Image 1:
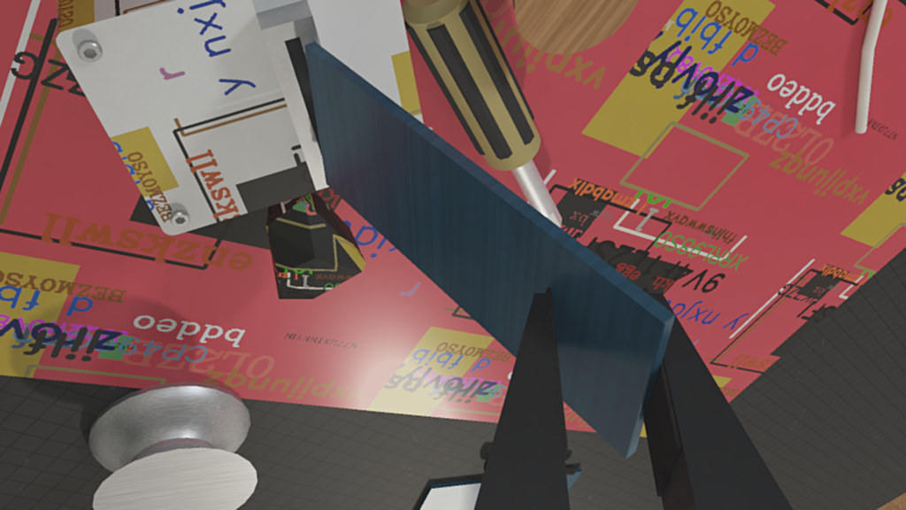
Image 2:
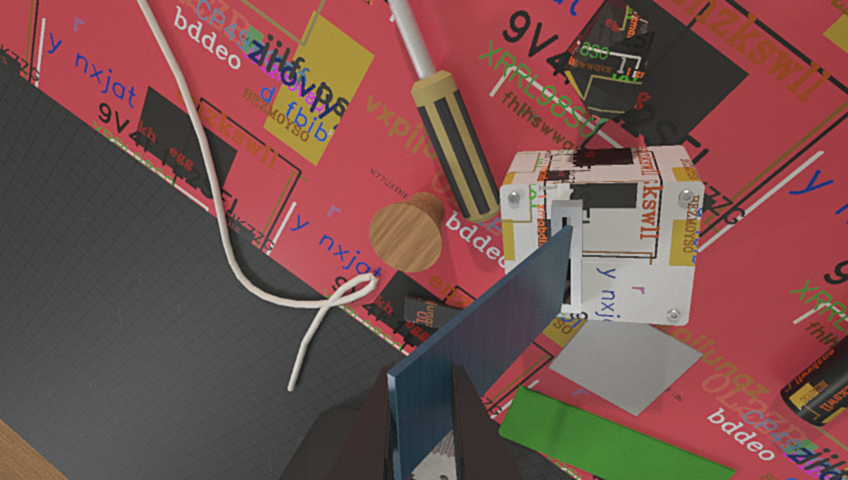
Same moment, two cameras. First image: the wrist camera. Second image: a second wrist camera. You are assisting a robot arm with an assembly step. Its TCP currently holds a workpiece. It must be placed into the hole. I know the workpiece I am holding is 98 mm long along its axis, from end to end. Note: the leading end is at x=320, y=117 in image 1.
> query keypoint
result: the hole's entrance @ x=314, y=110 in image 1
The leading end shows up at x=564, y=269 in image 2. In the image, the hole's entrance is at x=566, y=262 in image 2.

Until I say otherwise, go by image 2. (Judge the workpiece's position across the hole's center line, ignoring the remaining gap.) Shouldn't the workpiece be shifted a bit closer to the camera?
Yes

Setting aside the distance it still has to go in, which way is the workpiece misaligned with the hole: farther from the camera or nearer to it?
Farther

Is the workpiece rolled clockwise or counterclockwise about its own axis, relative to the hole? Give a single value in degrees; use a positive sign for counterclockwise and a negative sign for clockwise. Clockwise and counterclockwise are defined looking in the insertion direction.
-7

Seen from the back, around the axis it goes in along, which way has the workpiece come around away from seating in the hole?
Clockwise

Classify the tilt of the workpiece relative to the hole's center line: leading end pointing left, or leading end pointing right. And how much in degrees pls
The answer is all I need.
22 degrees right
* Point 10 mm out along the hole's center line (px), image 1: x=323, y=136
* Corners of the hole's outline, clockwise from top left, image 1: x=284, y=40, x=299, y=36, x=340, y=170, x=327, y=174
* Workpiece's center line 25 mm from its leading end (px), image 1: x=384, y=171
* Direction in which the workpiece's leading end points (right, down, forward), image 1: [-0.64, -0.55, 0.54]
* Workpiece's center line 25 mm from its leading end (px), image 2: x=533, y=299
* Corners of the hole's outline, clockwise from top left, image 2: x=561, y=216, x=571, y=216, x=571, y=304, x=562, y=304
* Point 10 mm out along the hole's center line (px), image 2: x=565, y=275
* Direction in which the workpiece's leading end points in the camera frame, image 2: [0.63, -0.38, 0.68]
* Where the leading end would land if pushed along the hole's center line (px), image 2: x=564, y=264
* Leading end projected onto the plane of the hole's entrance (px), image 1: x=316, y=107
